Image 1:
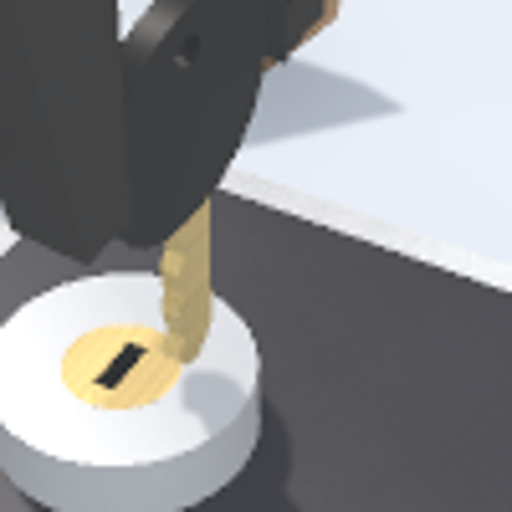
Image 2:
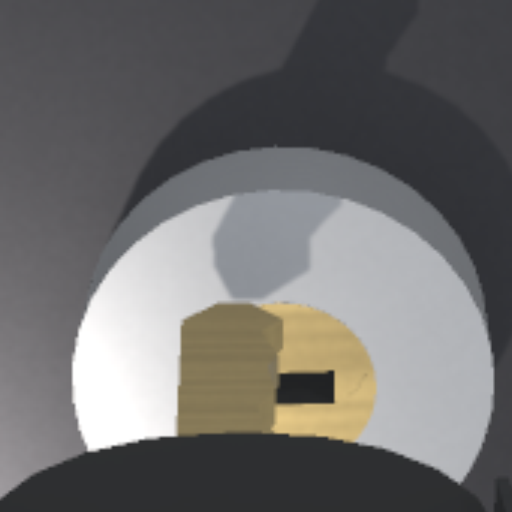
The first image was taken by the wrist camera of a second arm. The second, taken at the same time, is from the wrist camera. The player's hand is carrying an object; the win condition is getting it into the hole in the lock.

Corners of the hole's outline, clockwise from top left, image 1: [128, 341], [148, 349], [113, 391], [93, 383]
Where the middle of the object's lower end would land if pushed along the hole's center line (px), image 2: [235, 305]
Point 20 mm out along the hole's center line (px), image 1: [110, 223]
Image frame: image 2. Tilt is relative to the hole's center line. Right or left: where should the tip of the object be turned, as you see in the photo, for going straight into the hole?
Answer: right
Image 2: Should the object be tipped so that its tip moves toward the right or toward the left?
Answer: Its tip should move toward the right.
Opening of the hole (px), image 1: [121, 366]
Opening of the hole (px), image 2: [282, 388]
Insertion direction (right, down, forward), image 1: [0.02, 0.74, 0.67]
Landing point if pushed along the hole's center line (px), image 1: [186, 369]
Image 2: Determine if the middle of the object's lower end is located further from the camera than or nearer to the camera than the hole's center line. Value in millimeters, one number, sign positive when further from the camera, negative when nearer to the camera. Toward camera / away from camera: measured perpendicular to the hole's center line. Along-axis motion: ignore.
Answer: -6
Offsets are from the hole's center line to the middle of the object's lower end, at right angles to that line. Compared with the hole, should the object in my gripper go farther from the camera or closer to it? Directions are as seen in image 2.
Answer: It should go farther from the camera.
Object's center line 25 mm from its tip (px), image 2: [236, 484]
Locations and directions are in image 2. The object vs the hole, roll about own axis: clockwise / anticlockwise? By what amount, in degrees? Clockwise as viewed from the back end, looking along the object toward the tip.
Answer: Clockwise, 3 degrees
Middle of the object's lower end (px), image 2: [234, 317]
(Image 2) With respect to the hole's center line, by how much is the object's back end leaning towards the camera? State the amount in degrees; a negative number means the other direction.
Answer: 3
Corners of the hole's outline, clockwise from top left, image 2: [229, 374], [333, 370], [335, 402], [232, 406]
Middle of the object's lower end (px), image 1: [186, 355]
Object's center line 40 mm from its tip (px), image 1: [175, 70]
